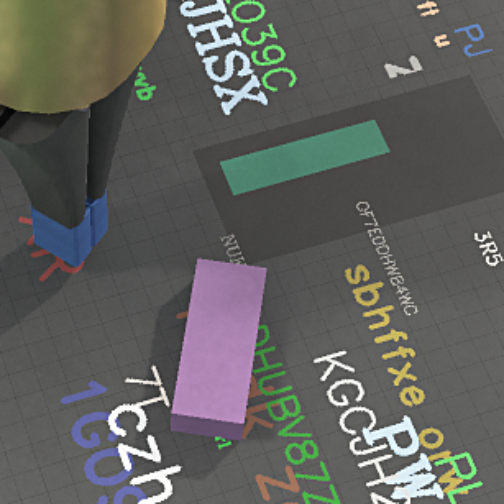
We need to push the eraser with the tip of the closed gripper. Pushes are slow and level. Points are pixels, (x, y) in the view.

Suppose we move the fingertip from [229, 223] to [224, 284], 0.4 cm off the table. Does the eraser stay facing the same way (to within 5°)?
Yes
